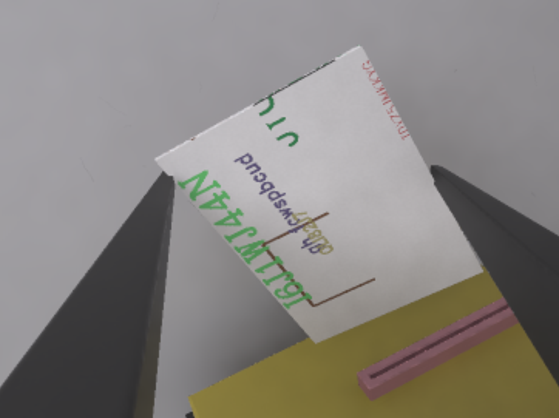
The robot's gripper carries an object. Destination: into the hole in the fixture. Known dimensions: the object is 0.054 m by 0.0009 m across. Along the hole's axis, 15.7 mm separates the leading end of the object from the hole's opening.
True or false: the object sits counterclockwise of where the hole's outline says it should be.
False.
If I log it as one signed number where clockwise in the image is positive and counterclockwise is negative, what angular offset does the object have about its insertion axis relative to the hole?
21°
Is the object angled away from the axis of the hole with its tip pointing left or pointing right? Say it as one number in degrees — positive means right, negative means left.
+17
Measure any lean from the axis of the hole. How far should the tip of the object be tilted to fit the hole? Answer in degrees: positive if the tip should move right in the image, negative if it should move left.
-17°
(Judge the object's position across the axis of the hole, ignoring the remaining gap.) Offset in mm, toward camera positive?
3.8 mm
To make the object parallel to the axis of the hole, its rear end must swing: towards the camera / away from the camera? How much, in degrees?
Away, 13°
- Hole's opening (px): (445, 337)
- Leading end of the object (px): (396, 308)
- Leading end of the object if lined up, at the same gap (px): (443, 298)
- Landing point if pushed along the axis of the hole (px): (400, 345)
